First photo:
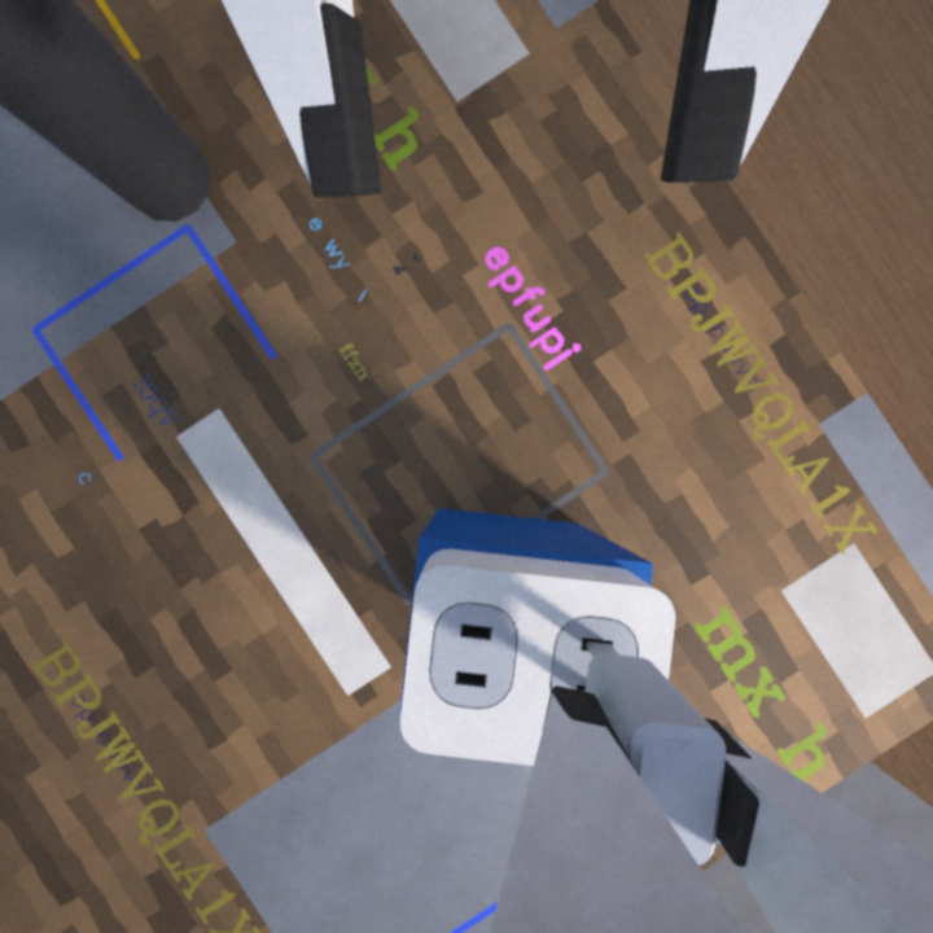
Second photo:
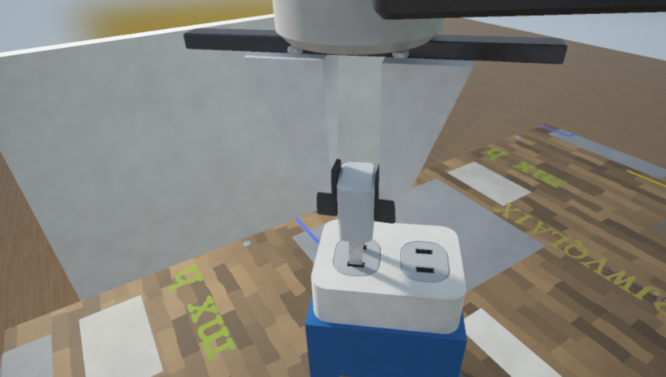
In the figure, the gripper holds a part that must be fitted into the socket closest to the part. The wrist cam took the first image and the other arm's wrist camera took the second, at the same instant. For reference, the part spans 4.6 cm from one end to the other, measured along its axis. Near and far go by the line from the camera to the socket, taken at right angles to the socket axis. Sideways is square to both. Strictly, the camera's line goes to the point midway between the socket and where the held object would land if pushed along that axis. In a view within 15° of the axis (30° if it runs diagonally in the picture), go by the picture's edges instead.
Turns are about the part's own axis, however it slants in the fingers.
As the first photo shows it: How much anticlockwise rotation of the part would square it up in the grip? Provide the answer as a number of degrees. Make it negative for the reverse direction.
-6
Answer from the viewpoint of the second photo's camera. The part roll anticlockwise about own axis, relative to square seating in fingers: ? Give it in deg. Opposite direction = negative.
+6
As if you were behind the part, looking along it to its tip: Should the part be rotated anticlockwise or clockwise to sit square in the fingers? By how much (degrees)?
Clockwise, 6°
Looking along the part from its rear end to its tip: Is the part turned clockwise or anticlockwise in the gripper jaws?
Anticlockwise
